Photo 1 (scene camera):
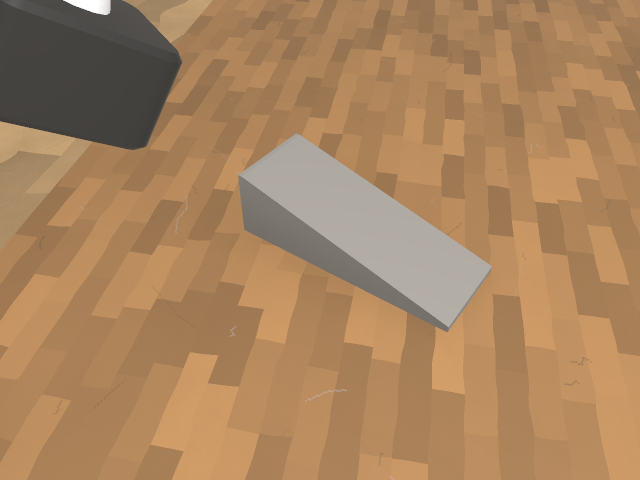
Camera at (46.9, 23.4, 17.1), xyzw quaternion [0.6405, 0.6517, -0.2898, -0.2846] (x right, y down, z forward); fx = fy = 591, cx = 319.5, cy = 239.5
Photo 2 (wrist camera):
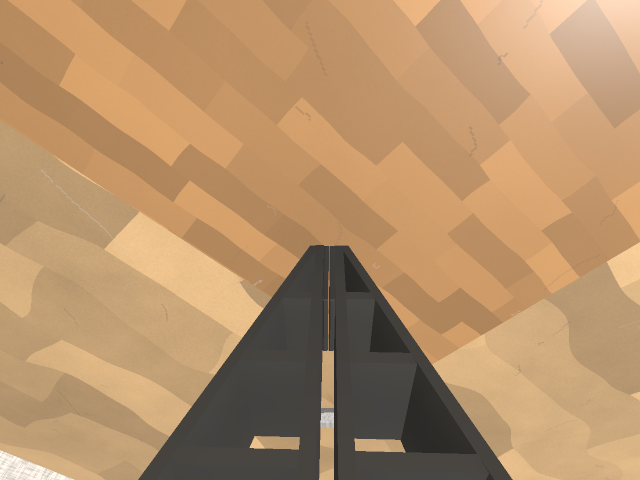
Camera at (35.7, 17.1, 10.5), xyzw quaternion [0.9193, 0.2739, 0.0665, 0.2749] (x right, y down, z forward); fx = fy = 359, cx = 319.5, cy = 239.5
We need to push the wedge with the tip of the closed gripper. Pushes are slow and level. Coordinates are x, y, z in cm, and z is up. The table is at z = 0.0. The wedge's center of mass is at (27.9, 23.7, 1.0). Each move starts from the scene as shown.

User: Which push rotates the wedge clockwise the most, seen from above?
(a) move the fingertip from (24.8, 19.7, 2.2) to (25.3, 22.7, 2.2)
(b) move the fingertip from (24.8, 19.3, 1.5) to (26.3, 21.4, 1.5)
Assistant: (a)

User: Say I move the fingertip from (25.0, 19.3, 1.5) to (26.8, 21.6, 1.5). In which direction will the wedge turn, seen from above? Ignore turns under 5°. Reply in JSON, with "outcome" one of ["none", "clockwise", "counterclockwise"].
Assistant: {"outcome": "none"}

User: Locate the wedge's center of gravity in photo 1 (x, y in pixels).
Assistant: (337, 219)
